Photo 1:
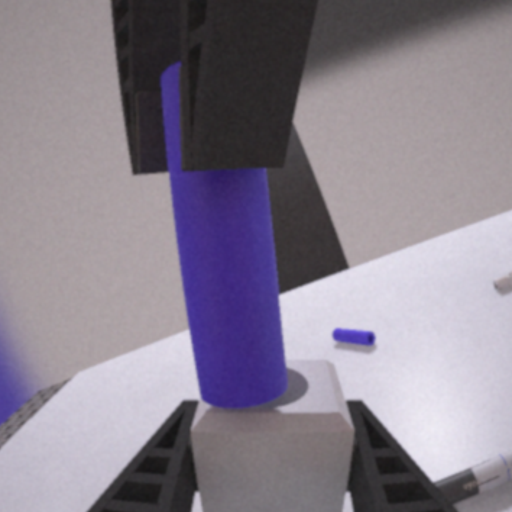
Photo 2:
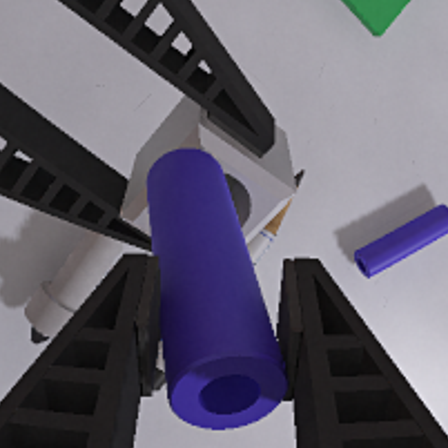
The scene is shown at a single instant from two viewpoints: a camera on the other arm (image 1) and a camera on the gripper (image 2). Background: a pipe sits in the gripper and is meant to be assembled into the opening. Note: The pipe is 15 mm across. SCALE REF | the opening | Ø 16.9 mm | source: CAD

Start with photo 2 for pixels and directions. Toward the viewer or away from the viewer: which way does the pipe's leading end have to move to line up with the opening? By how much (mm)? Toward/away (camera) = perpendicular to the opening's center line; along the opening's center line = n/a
away, 7.3 mm

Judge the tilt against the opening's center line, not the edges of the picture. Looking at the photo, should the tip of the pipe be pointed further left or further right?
It should be pointed further right.

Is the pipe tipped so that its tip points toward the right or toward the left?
Its tip points toward the left.

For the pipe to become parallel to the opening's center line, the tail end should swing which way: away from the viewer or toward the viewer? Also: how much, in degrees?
away, 1 degree
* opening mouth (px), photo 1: (264,384)
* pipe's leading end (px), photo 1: (243,388)
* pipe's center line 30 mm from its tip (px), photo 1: (221,207)
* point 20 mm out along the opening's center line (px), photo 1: (263,282)
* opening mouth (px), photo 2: (209,206)
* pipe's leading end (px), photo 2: (185,183)
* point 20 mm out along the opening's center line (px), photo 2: (206,267)
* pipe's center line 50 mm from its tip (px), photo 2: (226,380)
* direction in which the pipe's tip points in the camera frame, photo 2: [-0.14, -0.40, 0.91]
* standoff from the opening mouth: 3.8 mm
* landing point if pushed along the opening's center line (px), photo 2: (186,173)
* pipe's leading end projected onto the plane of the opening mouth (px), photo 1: (244,407)
